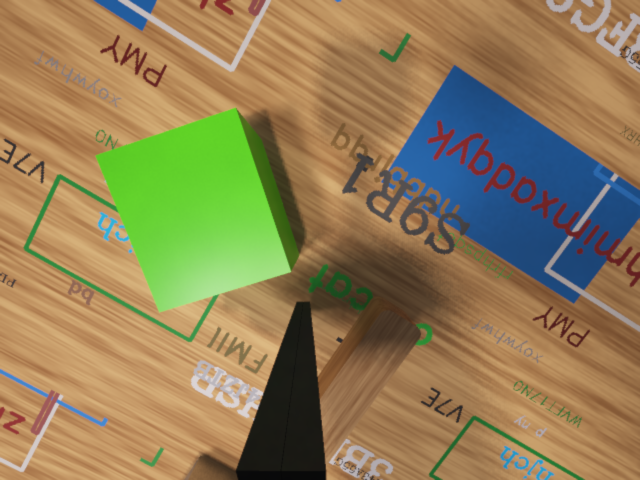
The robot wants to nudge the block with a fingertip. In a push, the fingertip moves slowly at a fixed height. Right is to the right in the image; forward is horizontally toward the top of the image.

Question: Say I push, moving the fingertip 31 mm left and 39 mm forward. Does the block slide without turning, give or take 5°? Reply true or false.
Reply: true
